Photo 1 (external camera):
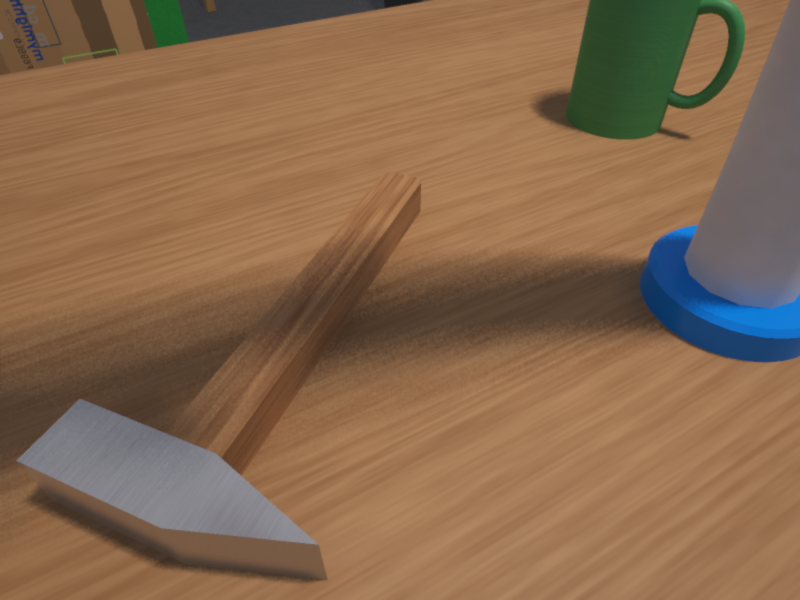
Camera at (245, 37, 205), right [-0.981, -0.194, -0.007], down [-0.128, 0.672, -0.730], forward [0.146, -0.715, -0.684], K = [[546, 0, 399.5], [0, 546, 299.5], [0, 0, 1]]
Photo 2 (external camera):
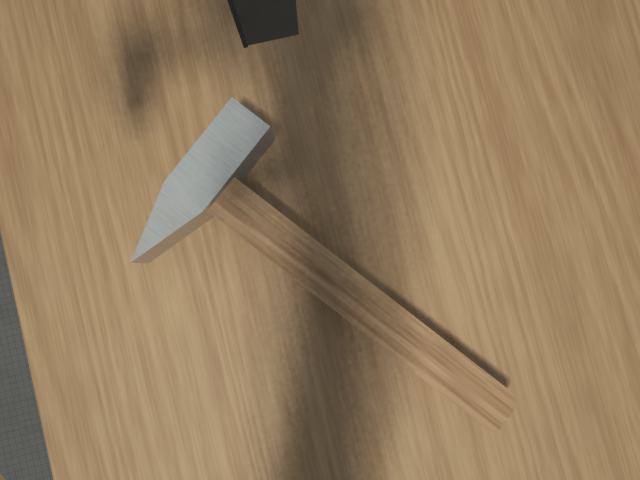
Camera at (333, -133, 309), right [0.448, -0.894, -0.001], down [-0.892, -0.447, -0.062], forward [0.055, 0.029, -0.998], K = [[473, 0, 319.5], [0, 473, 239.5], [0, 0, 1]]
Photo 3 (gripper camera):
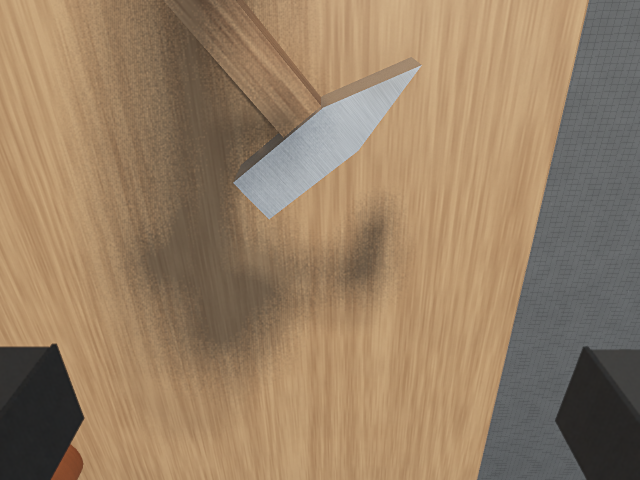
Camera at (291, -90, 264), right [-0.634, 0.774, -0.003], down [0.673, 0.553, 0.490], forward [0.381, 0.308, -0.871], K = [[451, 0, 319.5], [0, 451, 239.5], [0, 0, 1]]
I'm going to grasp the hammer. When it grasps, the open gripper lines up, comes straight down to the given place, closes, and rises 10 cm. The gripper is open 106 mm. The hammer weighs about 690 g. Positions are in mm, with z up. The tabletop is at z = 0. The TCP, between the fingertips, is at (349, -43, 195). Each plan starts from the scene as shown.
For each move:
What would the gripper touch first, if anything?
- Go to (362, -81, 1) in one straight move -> The hammer
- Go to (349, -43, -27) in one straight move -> The table
